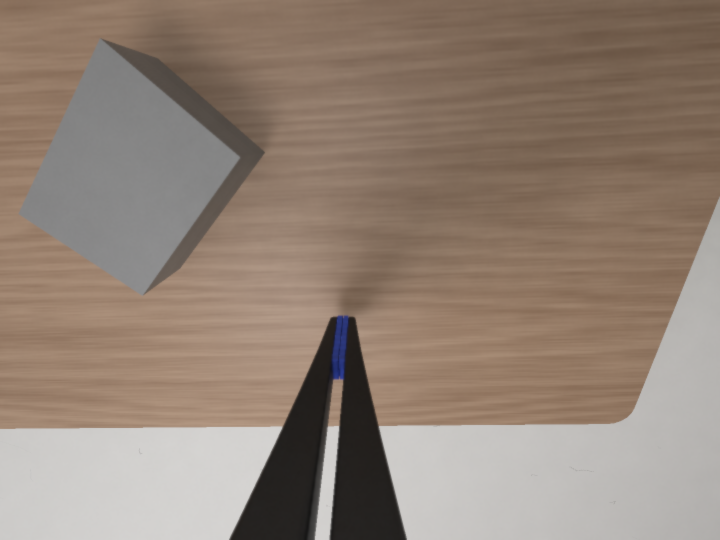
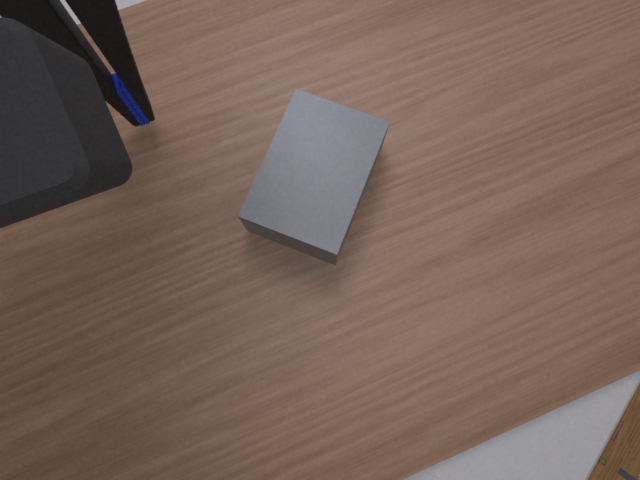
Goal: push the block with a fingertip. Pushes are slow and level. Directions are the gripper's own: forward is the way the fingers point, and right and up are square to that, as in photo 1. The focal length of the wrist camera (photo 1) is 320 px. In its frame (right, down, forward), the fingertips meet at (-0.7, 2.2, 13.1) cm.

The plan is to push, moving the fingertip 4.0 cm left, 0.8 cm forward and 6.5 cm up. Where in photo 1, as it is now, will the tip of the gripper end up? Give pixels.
(218, 153)

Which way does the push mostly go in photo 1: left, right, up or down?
up

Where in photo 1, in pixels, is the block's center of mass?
(149, 181)

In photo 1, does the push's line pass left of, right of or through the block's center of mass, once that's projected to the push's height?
Right of it

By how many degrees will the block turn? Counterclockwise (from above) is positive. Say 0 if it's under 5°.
23

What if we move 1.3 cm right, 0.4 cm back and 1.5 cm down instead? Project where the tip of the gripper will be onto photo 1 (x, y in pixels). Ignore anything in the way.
(375, 357)
